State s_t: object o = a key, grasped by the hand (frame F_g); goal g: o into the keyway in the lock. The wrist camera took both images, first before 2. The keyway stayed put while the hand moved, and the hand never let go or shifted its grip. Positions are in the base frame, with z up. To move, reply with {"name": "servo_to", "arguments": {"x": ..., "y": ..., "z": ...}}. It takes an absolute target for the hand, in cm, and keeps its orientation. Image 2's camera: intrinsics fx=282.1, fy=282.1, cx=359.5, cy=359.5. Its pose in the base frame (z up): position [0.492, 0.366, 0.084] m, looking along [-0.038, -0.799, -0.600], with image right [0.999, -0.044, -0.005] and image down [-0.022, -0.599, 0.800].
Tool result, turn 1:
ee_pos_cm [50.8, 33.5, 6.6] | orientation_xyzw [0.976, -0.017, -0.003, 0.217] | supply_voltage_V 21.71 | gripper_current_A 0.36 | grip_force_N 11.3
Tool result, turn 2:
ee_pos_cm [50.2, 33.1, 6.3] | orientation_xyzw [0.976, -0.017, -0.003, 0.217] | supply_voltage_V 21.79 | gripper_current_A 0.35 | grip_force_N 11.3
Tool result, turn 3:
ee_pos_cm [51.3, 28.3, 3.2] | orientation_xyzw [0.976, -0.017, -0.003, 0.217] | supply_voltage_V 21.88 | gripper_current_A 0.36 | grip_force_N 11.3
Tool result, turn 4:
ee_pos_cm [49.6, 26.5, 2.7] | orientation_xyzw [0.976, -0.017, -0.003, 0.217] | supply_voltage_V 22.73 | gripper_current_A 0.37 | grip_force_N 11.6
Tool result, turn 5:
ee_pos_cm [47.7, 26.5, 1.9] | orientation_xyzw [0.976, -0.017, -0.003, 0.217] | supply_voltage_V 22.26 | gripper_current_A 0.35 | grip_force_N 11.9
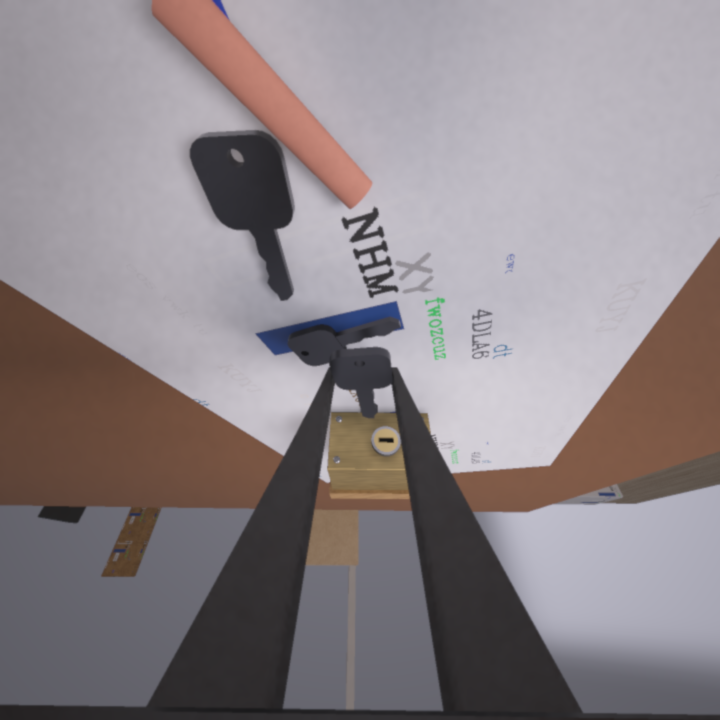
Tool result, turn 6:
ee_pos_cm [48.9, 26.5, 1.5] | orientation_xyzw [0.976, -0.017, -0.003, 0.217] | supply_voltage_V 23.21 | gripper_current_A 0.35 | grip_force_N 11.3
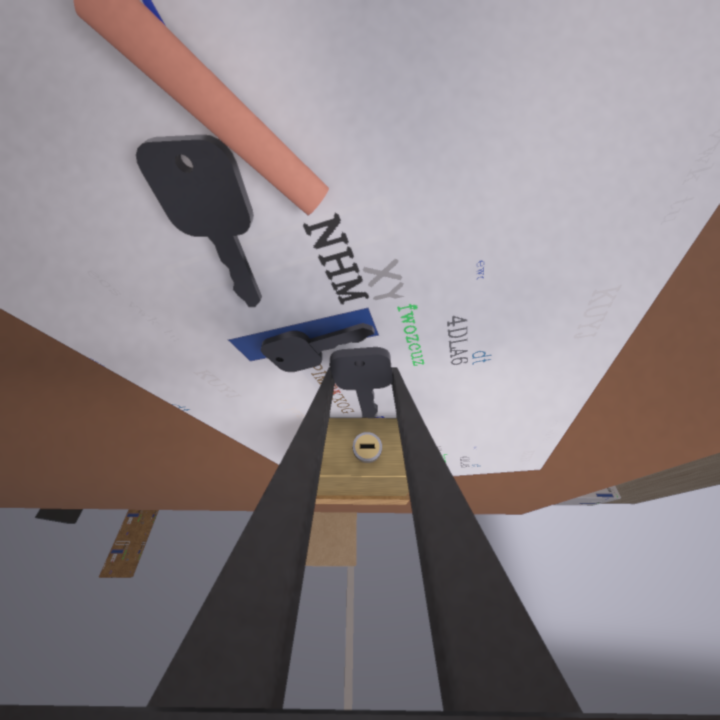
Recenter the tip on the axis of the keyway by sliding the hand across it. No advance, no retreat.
{"name": "servo_to", "arguments": {"x": 48.8, "y": 26.5, "z": 1.8}}
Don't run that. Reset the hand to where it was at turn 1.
{"name": "servo_to", "arguments": {"x": 50.8, "y": 33.5, "z": 6.6}}
